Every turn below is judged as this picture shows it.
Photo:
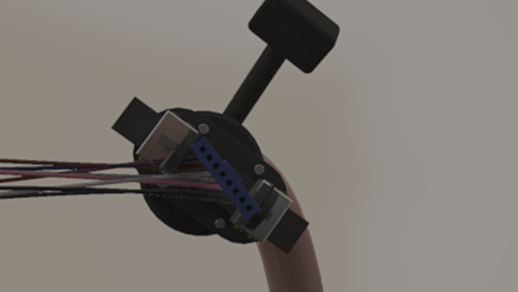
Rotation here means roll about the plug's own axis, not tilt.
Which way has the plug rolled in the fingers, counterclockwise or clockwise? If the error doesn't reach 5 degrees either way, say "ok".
clockwise

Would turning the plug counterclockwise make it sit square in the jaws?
yes
